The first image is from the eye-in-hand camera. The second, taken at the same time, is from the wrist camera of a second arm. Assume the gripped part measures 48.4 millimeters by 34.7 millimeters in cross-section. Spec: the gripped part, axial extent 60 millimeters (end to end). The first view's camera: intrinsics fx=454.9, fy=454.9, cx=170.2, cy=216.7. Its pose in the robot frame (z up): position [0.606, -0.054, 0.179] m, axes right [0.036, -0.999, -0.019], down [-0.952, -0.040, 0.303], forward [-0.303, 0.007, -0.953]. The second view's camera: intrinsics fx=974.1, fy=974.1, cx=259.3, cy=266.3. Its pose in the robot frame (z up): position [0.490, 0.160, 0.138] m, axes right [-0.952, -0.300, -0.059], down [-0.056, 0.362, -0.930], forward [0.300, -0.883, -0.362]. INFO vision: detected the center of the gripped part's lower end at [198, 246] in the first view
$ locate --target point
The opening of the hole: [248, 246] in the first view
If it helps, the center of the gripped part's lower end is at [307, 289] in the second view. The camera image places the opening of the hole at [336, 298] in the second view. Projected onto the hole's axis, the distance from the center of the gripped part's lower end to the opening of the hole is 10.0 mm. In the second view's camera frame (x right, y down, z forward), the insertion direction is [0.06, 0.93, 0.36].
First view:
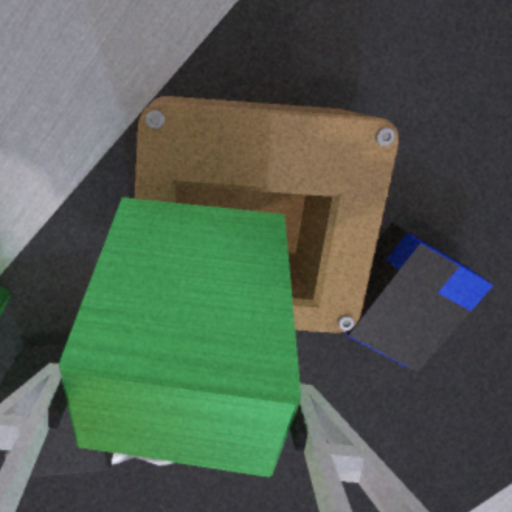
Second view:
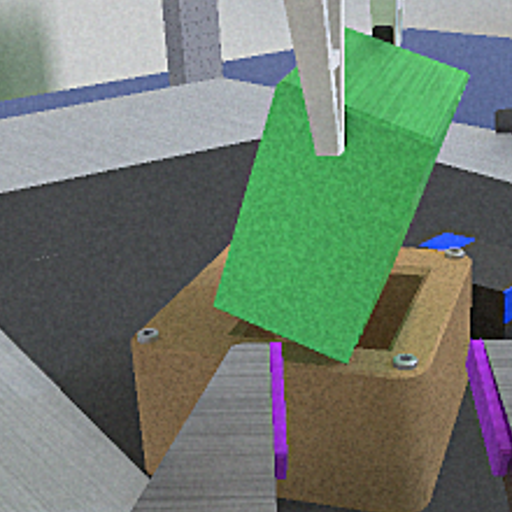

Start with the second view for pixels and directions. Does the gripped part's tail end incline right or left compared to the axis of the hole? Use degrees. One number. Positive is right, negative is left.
18
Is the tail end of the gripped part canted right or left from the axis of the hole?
Right
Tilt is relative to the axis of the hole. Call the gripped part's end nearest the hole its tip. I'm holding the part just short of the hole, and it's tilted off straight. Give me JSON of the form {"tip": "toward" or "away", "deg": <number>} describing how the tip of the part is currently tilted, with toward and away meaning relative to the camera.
{"tip": "away", "deg": 12}
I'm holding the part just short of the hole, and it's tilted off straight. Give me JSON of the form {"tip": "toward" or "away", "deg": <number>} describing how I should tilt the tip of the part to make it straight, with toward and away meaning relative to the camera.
{"tip": "toward", "deg": 12}
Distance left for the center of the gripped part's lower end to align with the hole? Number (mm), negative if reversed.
-8
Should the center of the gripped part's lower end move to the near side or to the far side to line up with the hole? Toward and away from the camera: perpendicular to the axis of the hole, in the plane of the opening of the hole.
Far side
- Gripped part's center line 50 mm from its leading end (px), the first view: [179, 386]
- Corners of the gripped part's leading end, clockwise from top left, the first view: [126, 198], [280, 214], [263, 289], [129, 274]
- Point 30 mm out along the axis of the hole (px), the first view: [263, 285]
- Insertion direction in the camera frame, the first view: [0.02, -0.30, 0.95]
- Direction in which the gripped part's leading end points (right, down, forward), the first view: [0.14, -0.62, 0.78]
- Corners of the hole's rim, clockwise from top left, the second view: [297, 260], [424, 269], [385, 346], [237, 332]
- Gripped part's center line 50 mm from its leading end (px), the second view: [368, 116]
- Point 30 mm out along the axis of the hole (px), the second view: [333, 194]
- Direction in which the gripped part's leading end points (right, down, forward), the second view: [-0.25, 0.80, 0.54]
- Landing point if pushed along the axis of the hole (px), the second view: [309, 324]
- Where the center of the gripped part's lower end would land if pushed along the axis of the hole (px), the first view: [197, 236]
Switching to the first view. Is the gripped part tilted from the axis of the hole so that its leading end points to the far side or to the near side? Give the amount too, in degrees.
Near side, 18°
